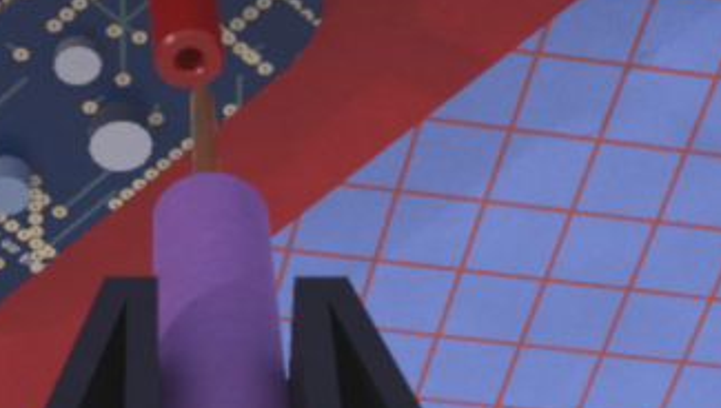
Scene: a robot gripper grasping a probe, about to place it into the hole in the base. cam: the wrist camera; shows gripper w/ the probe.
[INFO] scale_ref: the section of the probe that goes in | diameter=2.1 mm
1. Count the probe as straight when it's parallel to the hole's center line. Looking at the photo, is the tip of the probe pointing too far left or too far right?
It's pointing too far right.
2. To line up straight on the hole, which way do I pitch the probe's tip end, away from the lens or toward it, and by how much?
Toward the lens, 3.7°
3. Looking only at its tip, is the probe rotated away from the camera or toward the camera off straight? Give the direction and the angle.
Away from the camera, 3.7°
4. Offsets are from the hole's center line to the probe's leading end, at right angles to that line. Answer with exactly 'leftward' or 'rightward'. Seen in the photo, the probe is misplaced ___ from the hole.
rightward
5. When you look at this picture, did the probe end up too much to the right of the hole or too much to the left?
right
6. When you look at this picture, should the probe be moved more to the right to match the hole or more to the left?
left
